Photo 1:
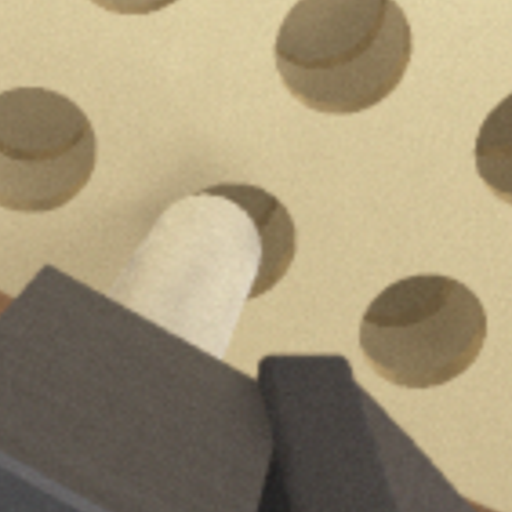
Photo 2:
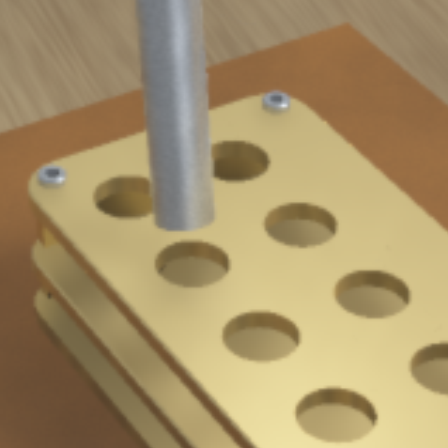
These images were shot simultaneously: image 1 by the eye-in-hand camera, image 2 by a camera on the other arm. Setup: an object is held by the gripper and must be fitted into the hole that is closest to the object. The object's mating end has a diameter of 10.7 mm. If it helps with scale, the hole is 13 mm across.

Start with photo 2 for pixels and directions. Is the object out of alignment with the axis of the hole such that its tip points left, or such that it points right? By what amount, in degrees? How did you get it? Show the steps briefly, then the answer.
Tip at [184, 219]
30 mm back along its center line: [171, 42]
If it were straight, that would be at [186, 61]
The difference has a component of 16.1 px left
At about 6.27 px/mm, that's 16.1 / 6.27 = 2.6 mm
Its tail end leans asin(2.6 / 30) = 5° that way, so its tip points right
Answer: 5° right
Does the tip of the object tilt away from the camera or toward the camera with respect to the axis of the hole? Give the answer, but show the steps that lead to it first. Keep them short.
If it were straight, the object would be seen about 54° from end-on
It's seen about 68° from end-on
Its tail end leans 68 - 54 = 14° away from the camera, so its tip points toward the camera
Answer: toward
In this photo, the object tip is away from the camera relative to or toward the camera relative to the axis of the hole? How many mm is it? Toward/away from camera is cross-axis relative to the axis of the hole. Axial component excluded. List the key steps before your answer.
Photo 2: tip at [184, 219], hole at [192, 263]
Photo 1: tip at [205, 249], hole at [231, 243]
Let g be the gap along the axis, d the offset away from photo 2's camera, and s the offset to the right in photo 2
s ≈ -1.5 mm
In photo 2 it looks 7.4 mm out along the axis: 0.79 g + 0.61 d = 7.4
In photo 1 it looks 0.0 mm out along the axis: 0.4 g - 0.87 d - 0.3 s = 0.0
Solving: g = 6.6 mm, d = 3.6 mm
Answer: 3.6 mm away
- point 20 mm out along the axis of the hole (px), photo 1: [250, 330]
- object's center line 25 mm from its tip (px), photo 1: [166, 321]
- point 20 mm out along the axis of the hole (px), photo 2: [194, 164]
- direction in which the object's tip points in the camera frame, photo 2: [0.07, 0.82, 0.57]
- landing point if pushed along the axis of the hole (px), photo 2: [184, 250]
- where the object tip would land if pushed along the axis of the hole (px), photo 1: [200, 223]
